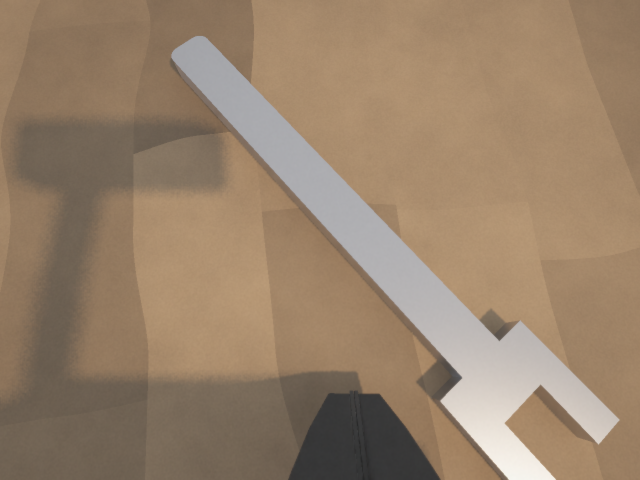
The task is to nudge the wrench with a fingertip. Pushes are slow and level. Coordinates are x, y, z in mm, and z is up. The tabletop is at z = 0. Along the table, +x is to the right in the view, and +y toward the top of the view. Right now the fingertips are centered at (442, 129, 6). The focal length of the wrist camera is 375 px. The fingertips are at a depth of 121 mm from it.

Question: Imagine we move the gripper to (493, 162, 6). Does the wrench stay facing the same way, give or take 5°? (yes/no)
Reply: no

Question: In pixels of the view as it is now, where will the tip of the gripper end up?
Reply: (497, 307)
